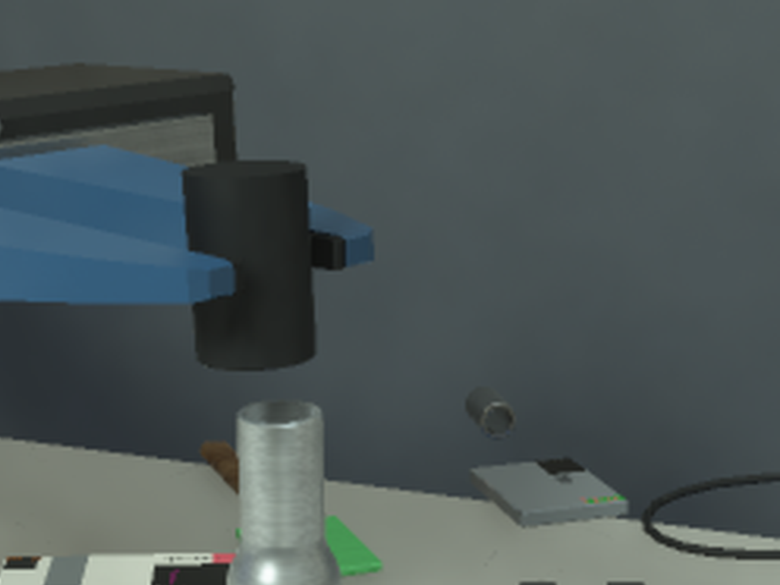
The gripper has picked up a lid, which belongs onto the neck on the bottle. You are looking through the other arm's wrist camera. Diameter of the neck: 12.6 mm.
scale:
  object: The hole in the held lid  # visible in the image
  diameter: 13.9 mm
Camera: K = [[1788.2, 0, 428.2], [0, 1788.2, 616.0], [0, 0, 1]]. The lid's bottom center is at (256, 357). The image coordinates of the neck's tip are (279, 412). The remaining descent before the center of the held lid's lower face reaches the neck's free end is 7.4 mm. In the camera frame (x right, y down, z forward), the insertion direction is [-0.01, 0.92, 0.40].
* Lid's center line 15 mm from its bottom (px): (249, 254)
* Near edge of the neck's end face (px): (280, 425)
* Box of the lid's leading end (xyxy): [196, 343, 316, 371]
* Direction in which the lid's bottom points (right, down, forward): [0.03, 0.93, 0.37]
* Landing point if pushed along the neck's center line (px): (258, 405)
